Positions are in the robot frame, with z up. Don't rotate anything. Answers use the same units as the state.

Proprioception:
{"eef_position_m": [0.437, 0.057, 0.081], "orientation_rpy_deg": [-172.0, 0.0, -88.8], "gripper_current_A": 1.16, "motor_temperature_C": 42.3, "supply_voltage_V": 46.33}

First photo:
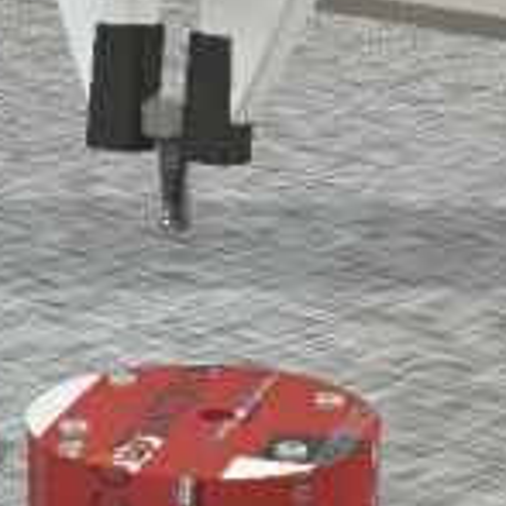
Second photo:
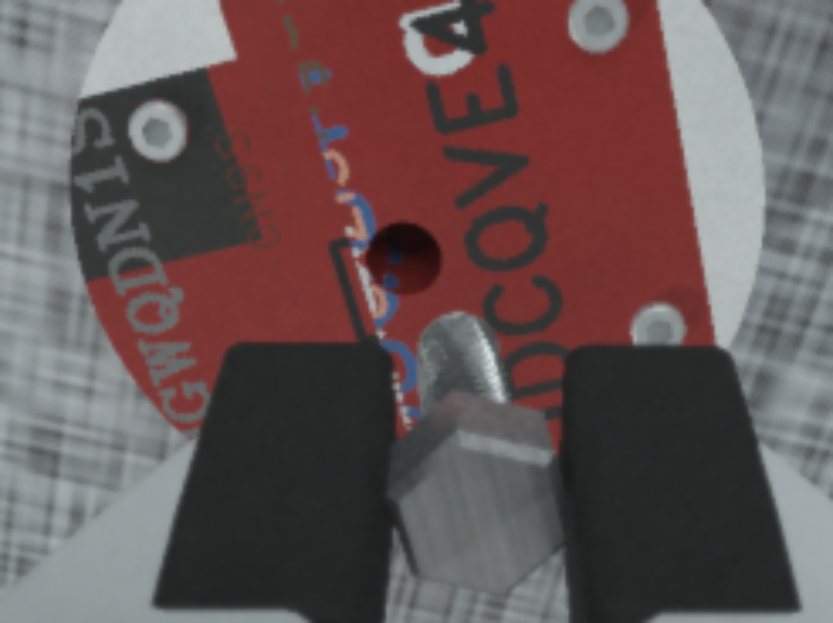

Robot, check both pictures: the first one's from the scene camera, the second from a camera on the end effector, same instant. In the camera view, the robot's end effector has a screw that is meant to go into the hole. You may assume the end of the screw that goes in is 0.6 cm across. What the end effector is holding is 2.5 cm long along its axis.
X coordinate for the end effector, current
0.437
